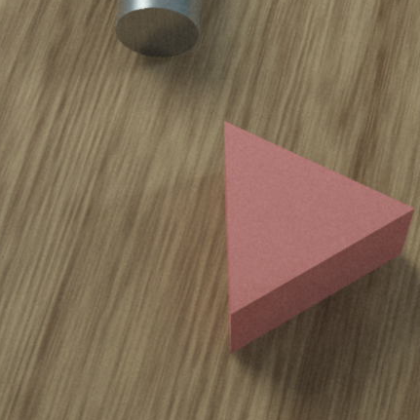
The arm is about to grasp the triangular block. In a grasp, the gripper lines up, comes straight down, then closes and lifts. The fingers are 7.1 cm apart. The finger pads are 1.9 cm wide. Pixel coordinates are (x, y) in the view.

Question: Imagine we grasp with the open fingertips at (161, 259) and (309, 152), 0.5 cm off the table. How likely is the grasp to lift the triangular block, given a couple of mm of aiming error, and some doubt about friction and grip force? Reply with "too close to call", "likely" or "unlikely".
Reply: too close to call
